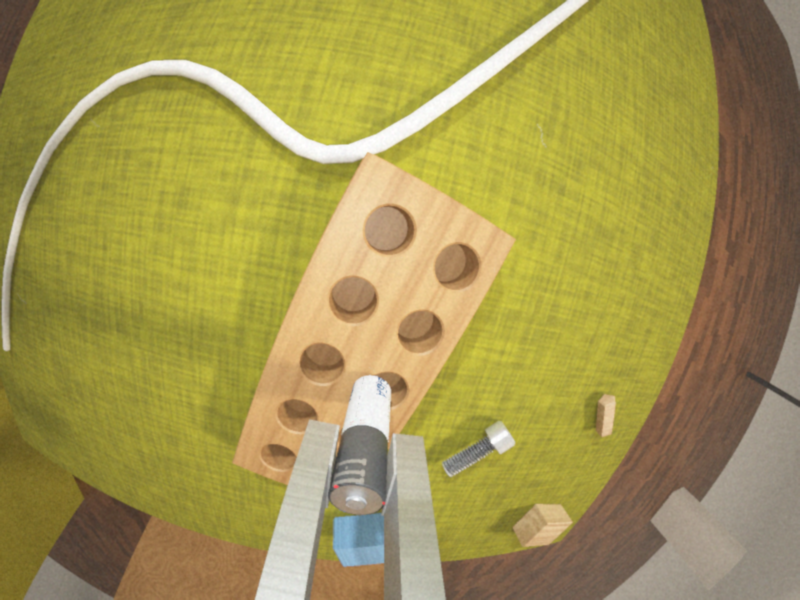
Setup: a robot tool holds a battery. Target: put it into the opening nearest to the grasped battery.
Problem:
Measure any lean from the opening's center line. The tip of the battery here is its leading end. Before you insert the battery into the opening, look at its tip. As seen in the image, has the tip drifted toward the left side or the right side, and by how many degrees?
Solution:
The right side, 8 degrees
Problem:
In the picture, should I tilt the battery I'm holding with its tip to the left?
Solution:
Yes
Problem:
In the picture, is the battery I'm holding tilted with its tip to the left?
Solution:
No
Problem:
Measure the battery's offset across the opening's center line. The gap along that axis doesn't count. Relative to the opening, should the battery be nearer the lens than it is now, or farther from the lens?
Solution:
Farther
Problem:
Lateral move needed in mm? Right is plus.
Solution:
5.5 mm
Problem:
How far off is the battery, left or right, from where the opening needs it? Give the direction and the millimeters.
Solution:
5.5 mm left
